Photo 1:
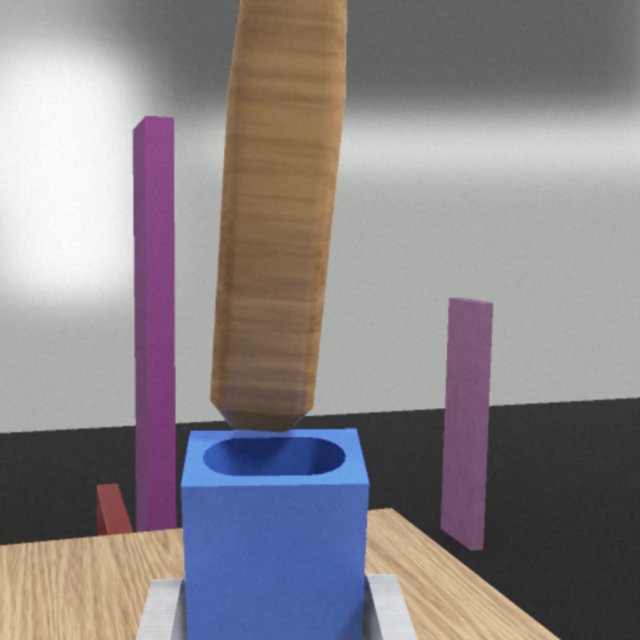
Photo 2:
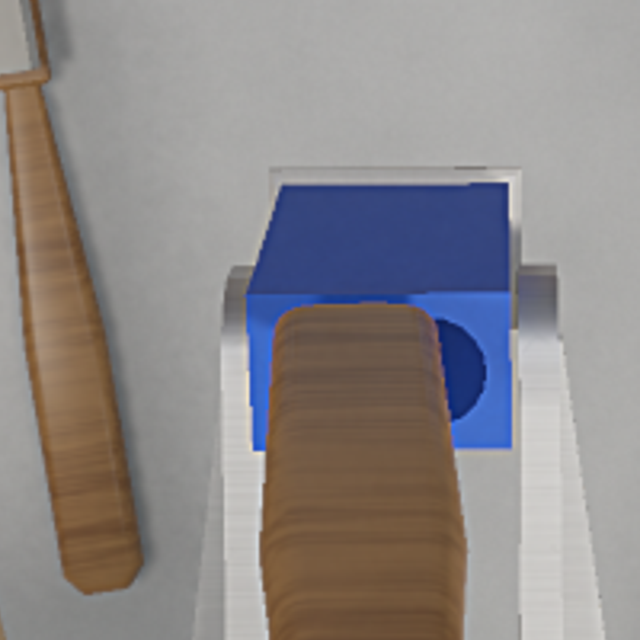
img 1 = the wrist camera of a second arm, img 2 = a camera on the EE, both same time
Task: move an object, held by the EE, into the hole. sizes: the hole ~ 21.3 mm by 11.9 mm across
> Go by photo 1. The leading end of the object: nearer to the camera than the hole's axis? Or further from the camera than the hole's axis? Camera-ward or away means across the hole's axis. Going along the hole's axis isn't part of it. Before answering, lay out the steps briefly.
Photo 1: leading end at [259, 425], hole at [274, 455]
Photo 2: leading end at [355, 321], hole at [380, 372]
Let g be the gap along the axis, d the offset away from photo 1's camera, and s the offset to the right in photo 1
s ≈ -2.2 mm
In photo 1 it looks 4.7 mm out along the axis: 0.88 g + 0.48 d = 4.7
In photo 2 it looks -4.6 mm out along the axis: 0.39 g - 0.91 d - 0.13 s = -4.6
Solving: g = 2.0 mm, d = 6.2 mm
So: Further
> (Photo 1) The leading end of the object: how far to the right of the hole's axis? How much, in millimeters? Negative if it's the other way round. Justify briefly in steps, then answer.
Leading end at [259, 425], hole at [274, 455]
Gap along the axis ≈ 1.9 mm
Pushed straight in, it lands at [260, 436]
Its miss has a component of 14.7 px to the left
Scale that way ≈ 6.56 px/mm
Offset = 14.7 / 6.56 = 2.2 mm
So: -2.2
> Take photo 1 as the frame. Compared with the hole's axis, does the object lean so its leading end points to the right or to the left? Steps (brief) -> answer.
Leading end at [259, 425]
50 mm back along its center line: [287, 92]
If it were straight, that would be at [258, 90]
The difference has a component of 29.0 px to the right
At about 7.43 px/mm, that's 29.0 / 7.43 = 3.9 mm
Its back end leans asin(3.9 / 50) = 4° that way, so its leading end points to the left
So: Left
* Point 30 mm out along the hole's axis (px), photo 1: [275, 261]
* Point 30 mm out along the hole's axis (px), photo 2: [361, 507]
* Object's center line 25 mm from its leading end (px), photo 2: [358, 424]
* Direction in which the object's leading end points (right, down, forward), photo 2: [-0.08, -0.27, 0.96]
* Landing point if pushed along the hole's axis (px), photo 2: [356, 314]
